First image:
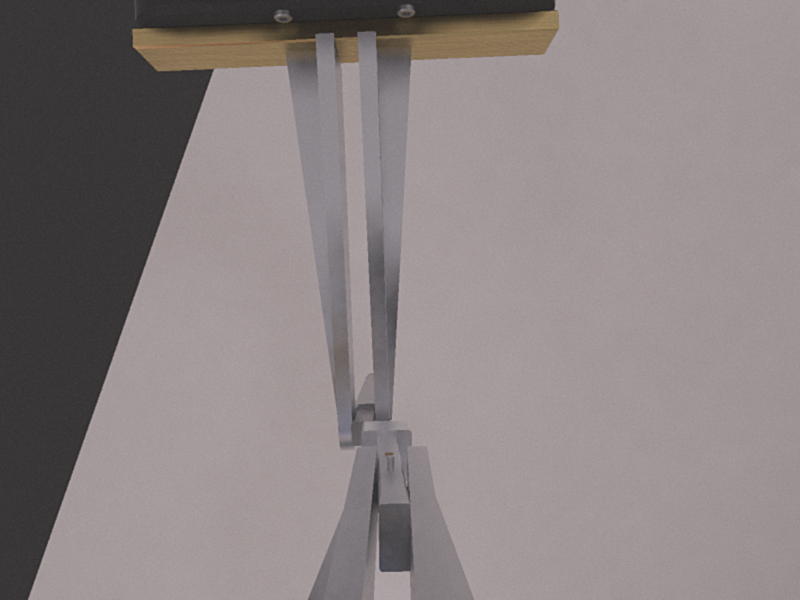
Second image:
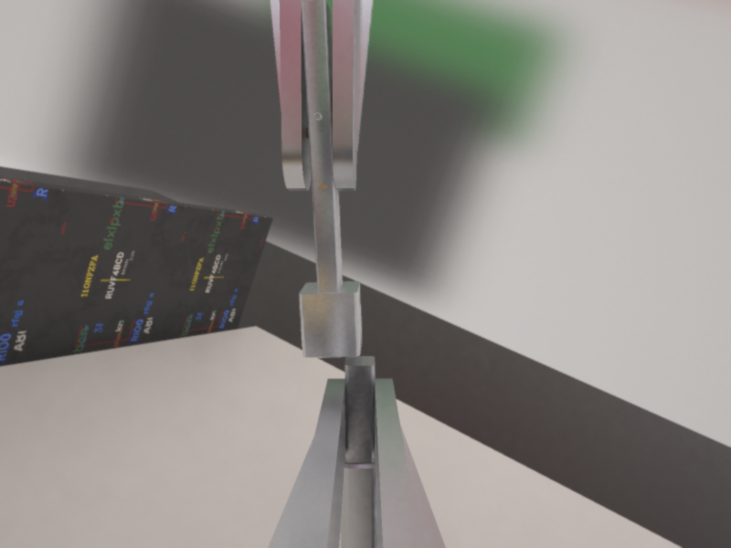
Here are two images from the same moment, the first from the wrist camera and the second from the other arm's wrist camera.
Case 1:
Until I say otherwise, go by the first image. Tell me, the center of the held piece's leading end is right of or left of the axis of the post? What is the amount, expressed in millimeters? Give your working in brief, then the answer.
Leading end at (385, 444), post at (363, 433)
Gap along the axis ≈ 1.9 mm
Pushed straight on, it lands at (385, 442)
Its miss has a component of 22.4 px right
Scale that way ≈ 3.64 px/mm
Offset = 22.4 / 3.64 = 6.2 mm
=> Right, 6.2 mm
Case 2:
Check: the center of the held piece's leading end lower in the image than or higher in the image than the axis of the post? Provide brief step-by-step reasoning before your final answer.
Leading end at (385, 444), post at (363, 433)
Gap along the axis ≈ 1.9 mm
Pushed straight on, it lands at (385, 442)
Its miss has a component of 8.9 px down in the image
Scale that way ≈ 3.64 px/mm
Offset = 8.9 / 3.64 = 2.4 mm
=> Lower
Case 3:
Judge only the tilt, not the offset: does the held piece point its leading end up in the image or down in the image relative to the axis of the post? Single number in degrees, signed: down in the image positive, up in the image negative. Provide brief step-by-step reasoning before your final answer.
Leading end at (385, 444)
50 mm back along its center line: (391, 496)
If it were straight, that would be at (381, 500)
The difference has a component of 3.8 px up in the image
At about 5.16 px/mm, that's 3.8 / 5.16 = 0.7 mm
Its tail end leans asin(0.7 / 50) = 1° that way, so its leading end points down in the image
=> 1
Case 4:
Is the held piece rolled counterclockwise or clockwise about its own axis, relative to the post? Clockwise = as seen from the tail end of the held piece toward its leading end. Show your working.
Across its leading end, its midline runs from (362, 444) to (408, 443)
Matched to the post, that would run from (362, 445) to (408, 442)
So it's rolled about 2° clockwise
=> Clockwise
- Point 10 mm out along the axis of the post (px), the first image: (361, 441)
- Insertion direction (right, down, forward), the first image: [-0.01, 0.01, 1.00]
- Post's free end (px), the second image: (359, 360)
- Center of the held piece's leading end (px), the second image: (333, 349)
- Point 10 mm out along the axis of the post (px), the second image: (359, 317)
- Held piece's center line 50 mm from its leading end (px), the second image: (322, 123)
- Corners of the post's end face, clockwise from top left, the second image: (345, 356), (374, 356), (375, 365), (344, 365)
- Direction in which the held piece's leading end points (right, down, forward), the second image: [0.04, 0.98, 0.18]
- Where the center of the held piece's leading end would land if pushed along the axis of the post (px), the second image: (333, 356)
